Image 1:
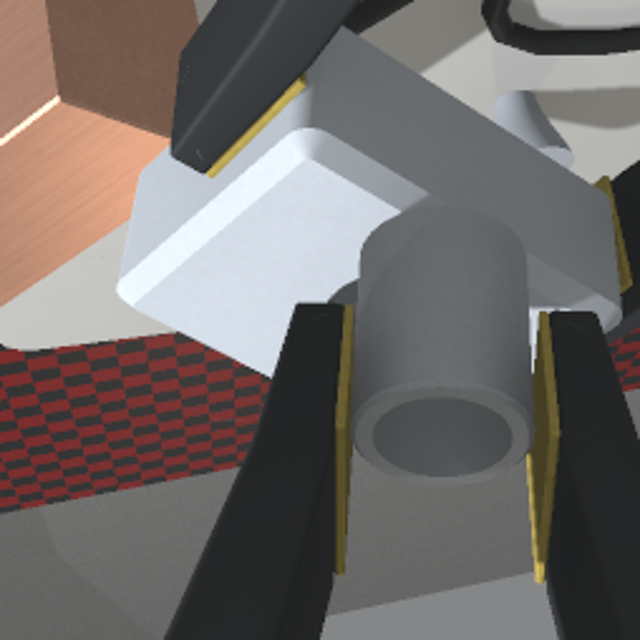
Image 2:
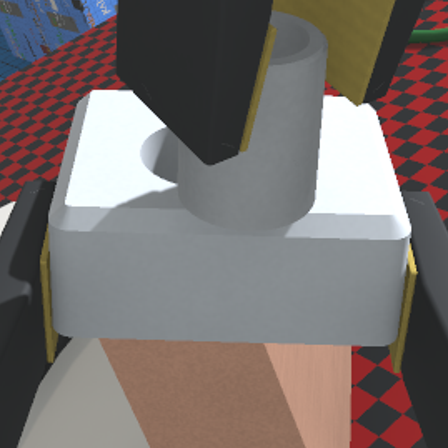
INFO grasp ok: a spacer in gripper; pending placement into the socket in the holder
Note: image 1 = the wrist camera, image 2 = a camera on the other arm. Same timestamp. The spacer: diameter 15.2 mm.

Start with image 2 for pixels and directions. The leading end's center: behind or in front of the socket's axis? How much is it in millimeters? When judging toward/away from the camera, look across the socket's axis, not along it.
in front, 11.0 mm
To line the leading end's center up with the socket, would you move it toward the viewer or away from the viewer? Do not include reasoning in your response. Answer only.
away
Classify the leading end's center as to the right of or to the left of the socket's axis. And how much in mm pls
right, 5.0 mm
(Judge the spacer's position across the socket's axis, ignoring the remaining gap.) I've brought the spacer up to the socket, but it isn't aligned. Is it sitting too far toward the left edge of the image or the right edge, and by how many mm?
The right edge, 5.0 mm
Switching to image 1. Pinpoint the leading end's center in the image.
(443, 262)
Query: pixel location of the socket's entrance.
(402, 323)
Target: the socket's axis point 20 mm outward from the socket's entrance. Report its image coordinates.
(397, 504)
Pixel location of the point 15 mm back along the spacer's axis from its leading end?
(442, 399)
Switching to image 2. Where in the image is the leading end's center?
(246, 190)
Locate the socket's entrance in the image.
(204, 152)
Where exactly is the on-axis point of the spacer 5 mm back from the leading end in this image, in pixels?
(248, 151)
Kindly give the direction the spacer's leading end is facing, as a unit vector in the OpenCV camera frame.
[-0.02, 0.91, 0.41]
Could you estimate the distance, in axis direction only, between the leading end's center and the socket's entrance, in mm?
1.9 mm
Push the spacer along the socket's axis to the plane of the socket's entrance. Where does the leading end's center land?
(245, 205)
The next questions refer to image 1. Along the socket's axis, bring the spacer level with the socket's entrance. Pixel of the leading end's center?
(443, 246)
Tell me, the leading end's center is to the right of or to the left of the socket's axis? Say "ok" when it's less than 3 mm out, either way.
right
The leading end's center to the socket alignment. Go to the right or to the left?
left
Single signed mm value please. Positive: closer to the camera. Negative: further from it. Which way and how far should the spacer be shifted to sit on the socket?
-11.5
